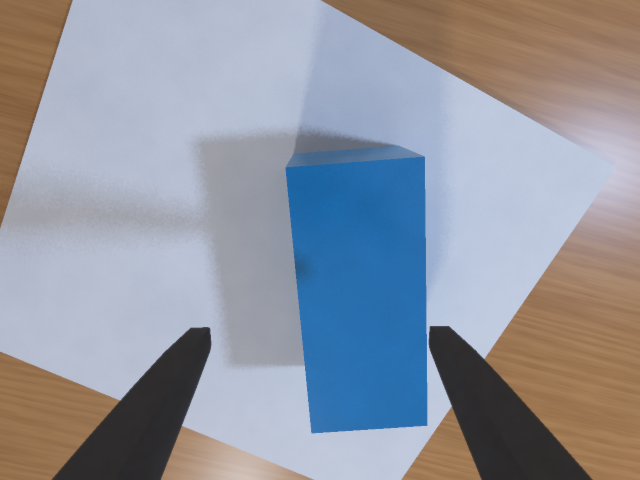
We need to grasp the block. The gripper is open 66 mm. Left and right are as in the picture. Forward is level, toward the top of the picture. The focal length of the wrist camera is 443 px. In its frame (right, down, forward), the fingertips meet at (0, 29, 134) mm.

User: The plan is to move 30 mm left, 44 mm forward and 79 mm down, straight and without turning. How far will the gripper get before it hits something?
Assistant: About 57 mm
